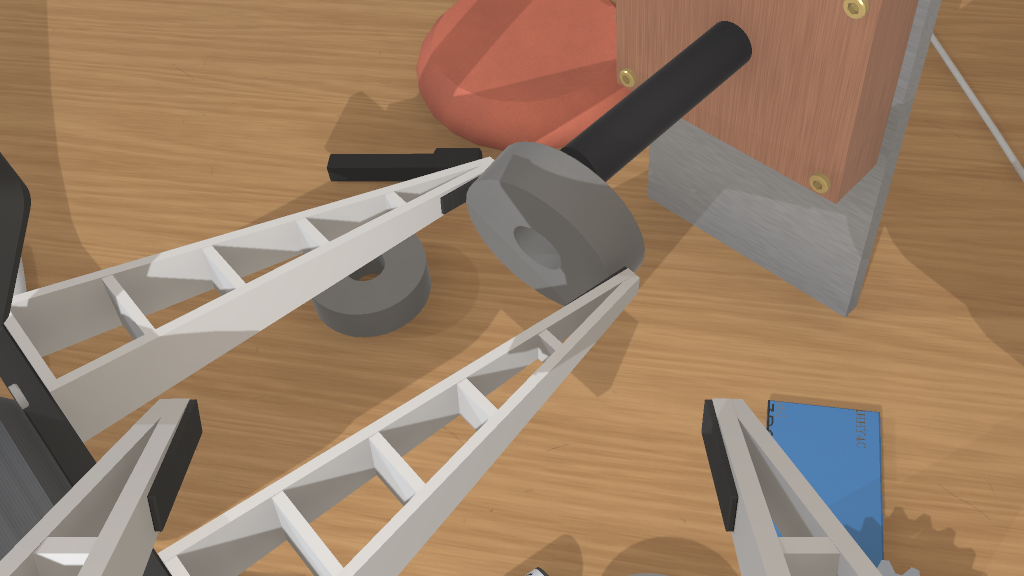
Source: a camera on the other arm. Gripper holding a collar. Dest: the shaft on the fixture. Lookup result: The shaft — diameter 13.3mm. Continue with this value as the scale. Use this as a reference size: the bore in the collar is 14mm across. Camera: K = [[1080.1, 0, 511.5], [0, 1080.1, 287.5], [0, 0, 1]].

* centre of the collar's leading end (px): (570, 209)
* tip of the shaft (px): (578, 170)
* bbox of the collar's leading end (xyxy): [500, 141, 645, 273]
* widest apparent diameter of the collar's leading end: 178 px
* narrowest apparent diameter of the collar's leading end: 81 px
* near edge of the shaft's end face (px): (588, 160)
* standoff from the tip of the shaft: 1.0 cm
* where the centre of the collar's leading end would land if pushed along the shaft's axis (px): (599, 185)
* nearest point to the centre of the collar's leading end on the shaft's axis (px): (550, 193)
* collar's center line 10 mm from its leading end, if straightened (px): (542, 233)

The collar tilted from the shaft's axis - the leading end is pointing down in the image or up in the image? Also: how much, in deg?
up, 8°

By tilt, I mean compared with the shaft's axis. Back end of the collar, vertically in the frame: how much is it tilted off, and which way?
8°, down

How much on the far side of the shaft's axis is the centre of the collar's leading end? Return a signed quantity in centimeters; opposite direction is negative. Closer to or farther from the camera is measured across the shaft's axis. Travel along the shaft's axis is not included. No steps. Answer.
-0.3

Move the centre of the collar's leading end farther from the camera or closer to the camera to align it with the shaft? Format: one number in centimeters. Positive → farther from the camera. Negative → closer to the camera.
0.3
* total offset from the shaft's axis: 0.7 cm
